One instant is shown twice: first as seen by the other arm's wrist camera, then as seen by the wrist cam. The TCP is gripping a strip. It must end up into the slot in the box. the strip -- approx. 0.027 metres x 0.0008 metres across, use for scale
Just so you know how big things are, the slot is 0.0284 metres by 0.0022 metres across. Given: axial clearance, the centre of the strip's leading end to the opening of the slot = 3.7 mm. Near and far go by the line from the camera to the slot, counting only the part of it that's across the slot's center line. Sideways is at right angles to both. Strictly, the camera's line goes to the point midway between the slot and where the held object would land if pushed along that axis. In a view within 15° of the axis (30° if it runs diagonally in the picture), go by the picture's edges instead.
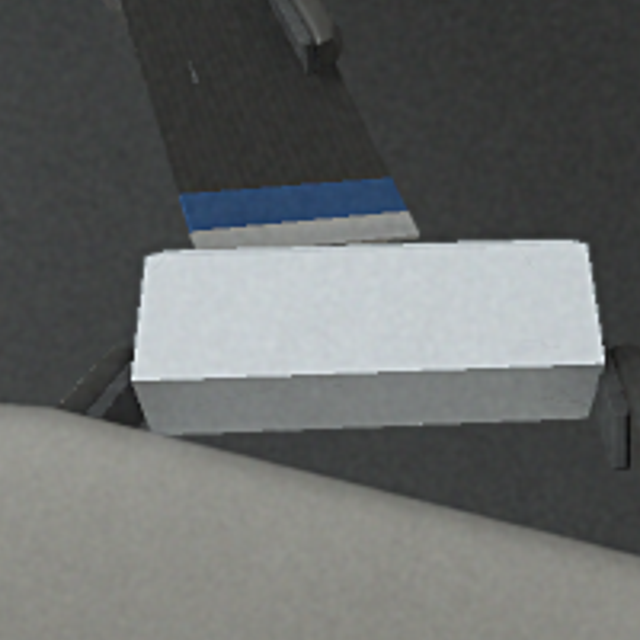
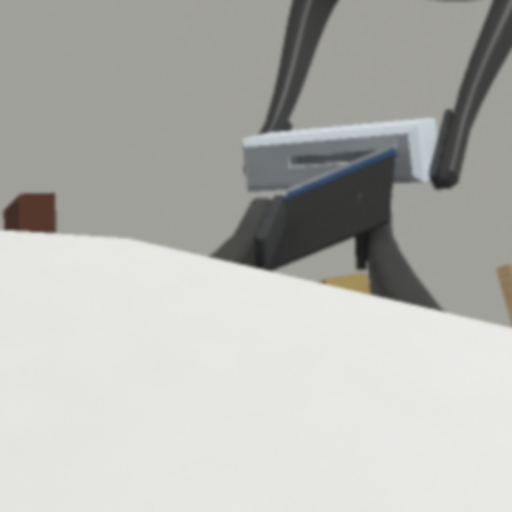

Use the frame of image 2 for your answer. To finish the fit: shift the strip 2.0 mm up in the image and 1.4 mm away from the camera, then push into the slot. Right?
No. Tilt the strip's back end 12 degrees up in the image and 16 degrees away from the camera, pivoting on its leading end. Roll it 16 degrees clockwise, as seen from its back end. Then make that move, and slide it straight in.

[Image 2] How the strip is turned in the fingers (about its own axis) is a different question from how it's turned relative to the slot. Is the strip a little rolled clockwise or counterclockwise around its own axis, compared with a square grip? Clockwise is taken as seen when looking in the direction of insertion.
counterclockwise
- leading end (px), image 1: (313, 247)
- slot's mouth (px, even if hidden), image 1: (329, 267)
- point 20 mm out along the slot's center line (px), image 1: (329, 127)
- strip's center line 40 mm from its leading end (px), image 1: (230, 37)
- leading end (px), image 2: (343, 166)
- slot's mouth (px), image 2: (341, 158)
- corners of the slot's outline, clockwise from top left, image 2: (288, 157), (396, 149), (397, 158), (289, 166)
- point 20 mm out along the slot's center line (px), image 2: (302, 171)
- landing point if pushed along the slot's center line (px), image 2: (349, 164)
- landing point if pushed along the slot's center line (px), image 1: (313, 275)

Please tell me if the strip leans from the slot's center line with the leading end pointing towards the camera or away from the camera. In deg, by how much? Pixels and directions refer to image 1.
towards, 9 degrees

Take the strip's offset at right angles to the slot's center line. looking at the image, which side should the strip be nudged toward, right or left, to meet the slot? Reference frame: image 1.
right

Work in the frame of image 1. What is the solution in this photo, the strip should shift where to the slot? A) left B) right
B
